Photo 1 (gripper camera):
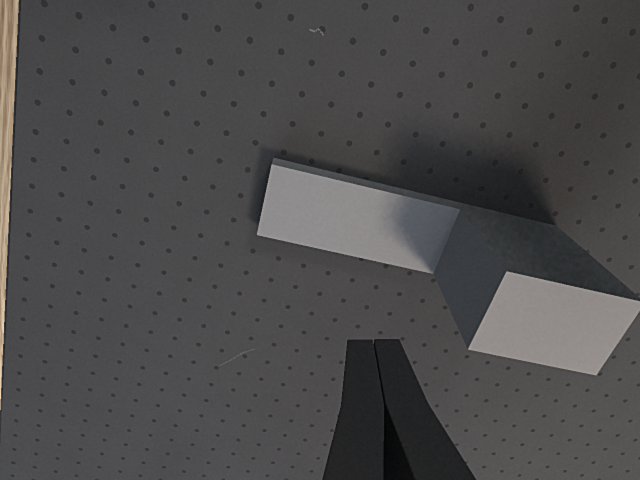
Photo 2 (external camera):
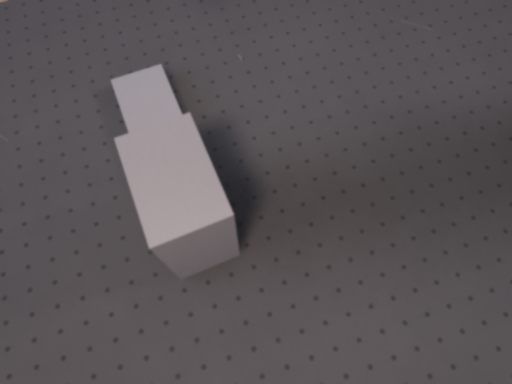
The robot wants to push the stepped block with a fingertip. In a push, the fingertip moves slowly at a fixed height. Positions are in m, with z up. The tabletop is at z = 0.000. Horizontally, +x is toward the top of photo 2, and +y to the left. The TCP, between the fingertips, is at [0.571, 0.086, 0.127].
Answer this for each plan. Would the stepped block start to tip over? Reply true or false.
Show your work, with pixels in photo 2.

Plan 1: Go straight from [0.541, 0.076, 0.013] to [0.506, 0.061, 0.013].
Center of mass: [178, 185]
Path: [184, 138] to [205, 193]
The push is 0.013 m up, and the edge of the base is 0.041 m past the center of mass.
Tipping takes table friction over about 3.2, and most tables have less.
Answer: false
